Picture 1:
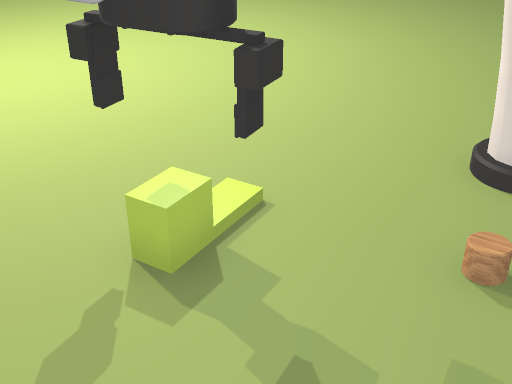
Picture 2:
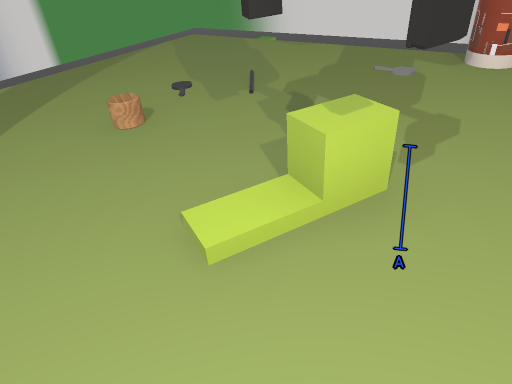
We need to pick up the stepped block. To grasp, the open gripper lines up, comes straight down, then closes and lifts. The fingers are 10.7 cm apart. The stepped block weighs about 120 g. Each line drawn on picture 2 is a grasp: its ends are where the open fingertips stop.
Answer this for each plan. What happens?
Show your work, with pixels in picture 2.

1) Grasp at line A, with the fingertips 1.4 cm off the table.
Open fingertips: (400, 248) and (410, 146)
Way in: clear.
The fingers overlap it by 3.8 cm from their tips.
They only catch its edge, so the first finger pushes it aside.
Answer: A finger catches its edge, and pushes it aside.
